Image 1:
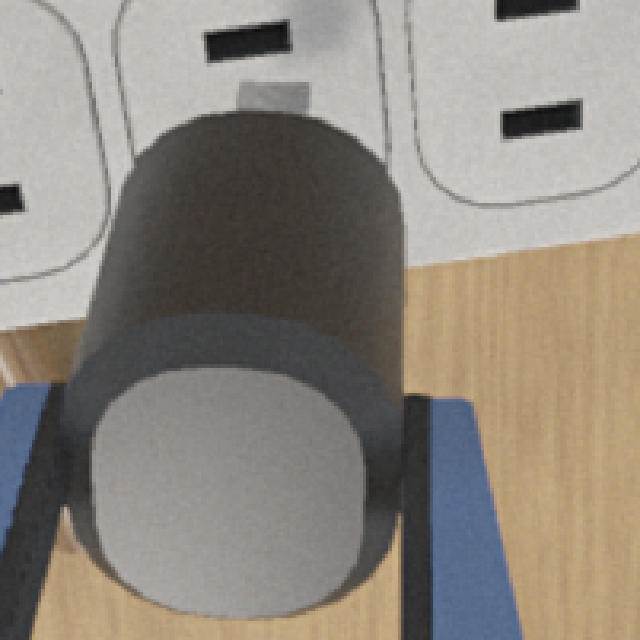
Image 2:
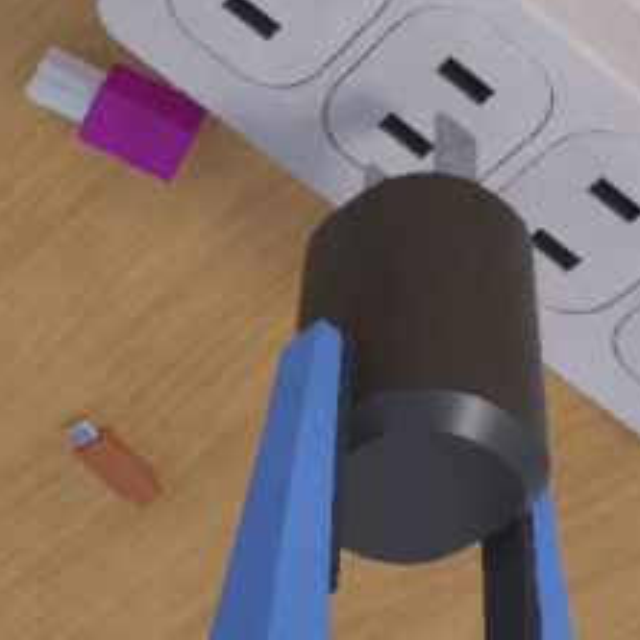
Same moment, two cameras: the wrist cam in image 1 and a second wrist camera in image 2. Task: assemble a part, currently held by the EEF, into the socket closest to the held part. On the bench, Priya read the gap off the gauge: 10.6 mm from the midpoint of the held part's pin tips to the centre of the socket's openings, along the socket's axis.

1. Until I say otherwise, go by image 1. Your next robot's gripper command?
Swing the part's tail end 10° right, pivoting on its tip. Twist it 6° counterclockwise, as seen from its tail end. Shift the part 0.8 mm left. Then slide it straight in.

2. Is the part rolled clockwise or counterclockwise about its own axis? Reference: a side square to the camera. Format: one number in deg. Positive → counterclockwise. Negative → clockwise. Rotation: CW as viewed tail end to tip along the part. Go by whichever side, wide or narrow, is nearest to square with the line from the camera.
7
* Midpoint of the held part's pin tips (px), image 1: (275, 151)
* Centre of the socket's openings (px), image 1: (255, 102)
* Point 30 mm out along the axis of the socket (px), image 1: (290, 259)
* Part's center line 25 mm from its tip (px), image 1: (255, 298)
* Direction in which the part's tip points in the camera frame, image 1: [0.04, -0.55, 0.83]
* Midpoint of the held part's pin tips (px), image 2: (419, 150)
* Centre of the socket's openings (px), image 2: (435, 109)
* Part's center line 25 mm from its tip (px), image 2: (417, 299)
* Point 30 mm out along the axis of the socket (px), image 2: (401, 251)
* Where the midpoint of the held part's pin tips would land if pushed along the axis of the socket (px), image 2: (430, 105)
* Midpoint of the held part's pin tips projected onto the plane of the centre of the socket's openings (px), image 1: (264, 101)
